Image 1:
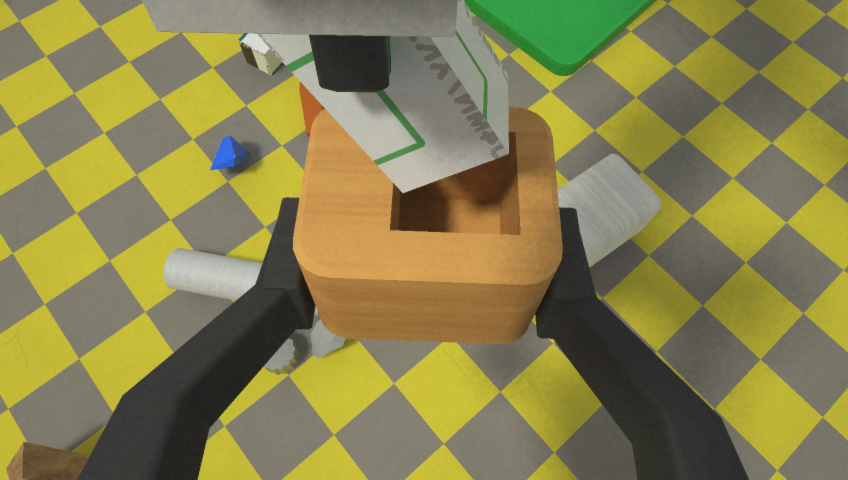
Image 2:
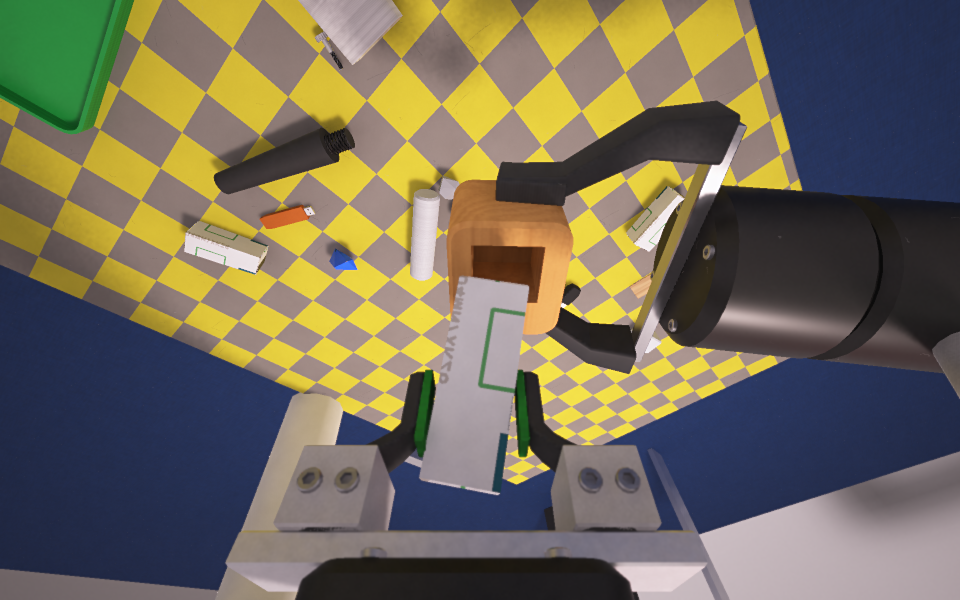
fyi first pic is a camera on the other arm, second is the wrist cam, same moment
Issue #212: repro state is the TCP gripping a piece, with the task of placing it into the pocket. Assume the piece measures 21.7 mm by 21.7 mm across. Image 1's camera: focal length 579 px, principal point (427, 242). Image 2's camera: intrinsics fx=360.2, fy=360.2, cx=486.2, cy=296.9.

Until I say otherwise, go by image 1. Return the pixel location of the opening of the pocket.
(455, 178)

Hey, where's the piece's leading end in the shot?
(457, 135)

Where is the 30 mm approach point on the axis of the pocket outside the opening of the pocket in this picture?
(467, 66)

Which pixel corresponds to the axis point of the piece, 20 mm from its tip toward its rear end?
(399, 56)

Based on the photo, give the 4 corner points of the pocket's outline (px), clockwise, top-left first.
(397, 127), (515, 131), (520, 235), (389, 230)

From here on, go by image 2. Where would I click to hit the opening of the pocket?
(506, 276)

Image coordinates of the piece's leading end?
(494, 290)

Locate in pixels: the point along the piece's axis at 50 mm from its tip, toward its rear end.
(468, 448)

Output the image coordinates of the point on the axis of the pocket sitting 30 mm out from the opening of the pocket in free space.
(510, 337)

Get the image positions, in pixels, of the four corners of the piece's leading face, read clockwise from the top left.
(462, 275), (527, 285), (522, 303), (467, 295)

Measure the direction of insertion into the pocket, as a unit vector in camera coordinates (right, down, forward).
[0.00, -0.64, 0.77]

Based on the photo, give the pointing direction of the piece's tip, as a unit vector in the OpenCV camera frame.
[0.16, -0.94, 0.29]

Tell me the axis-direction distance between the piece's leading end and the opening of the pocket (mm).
8.2 mm

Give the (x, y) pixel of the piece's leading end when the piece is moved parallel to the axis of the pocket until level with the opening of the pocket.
(494, 276)

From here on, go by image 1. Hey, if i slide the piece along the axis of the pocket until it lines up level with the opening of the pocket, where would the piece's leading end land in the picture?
(455, 161)

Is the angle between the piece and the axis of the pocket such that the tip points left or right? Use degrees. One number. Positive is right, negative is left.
34

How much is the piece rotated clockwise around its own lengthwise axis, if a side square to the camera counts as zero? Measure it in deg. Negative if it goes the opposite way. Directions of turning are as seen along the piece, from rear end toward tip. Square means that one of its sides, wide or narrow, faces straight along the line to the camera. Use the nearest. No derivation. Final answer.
26

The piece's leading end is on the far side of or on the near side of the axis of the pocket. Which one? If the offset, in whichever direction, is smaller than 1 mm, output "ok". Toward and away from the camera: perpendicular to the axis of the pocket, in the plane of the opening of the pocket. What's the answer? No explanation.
Far side

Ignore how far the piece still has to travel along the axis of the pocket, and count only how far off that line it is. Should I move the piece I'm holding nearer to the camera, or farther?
I should move it nearer.

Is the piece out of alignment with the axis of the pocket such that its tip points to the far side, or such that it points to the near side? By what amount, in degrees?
Near side, 8 degrees

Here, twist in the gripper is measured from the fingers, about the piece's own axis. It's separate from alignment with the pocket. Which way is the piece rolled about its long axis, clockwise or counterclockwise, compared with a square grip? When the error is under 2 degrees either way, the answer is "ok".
ok

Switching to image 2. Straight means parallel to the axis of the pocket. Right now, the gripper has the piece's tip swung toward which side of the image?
Right
